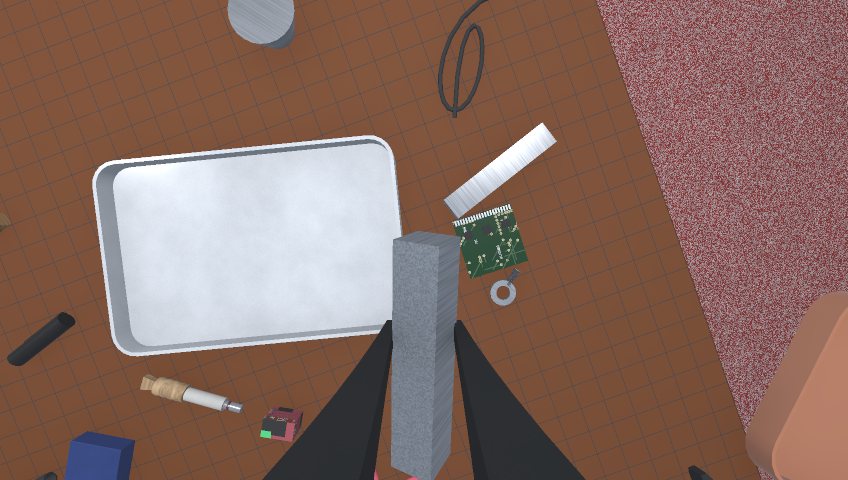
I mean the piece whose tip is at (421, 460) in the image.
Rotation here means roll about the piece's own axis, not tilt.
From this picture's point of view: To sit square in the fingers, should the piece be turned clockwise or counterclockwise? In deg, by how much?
counterclockwise, 28°
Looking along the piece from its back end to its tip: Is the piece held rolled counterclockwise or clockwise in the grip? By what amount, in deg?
clockwise, 28°
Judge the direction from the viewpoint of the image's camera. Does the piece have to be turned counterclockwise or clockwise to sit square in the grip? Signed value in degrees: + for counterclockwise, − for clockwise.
28
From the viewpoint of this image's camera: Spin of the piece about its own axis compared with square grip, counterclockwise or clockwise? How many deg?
clockwise, 28°
